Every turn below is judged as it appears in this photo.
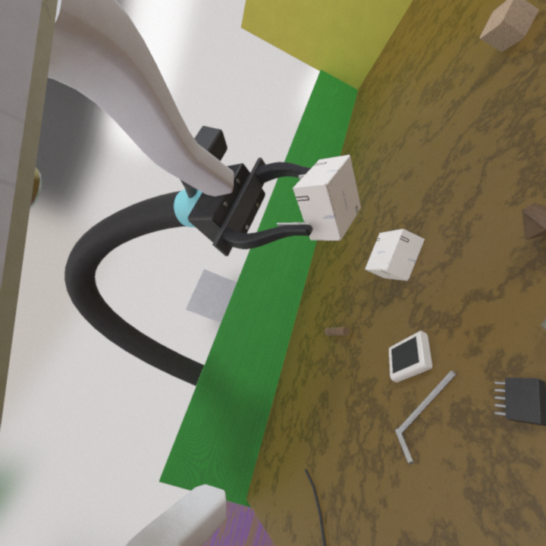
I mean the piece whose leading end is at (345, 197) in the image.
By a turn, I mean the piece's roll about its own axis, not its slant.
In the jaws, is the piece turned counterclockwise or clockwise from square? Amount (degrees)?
clockwise, 18.9°
